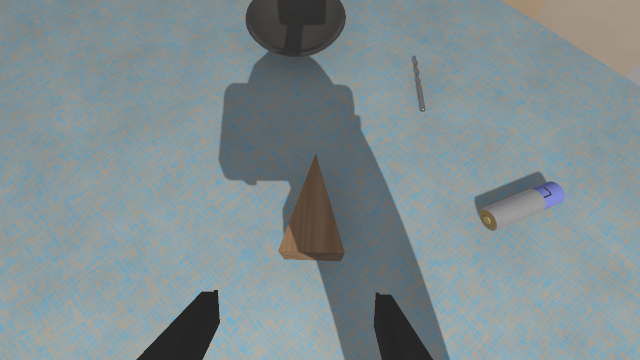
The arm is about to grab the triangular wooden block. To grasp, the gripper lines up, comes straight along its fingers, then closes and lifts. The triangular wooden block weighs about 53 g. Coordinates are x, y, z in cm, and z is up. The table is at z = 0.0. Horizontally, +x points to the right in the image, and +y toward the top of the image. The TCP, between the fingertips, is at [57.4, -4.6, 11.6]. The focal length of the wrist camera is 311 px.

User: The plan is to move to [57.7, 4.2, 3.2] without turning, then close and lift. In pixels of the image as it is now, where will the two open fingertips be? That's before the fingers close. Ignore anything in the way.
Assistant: [266, 191] and [354, 192]

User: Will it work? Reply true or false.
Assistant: true
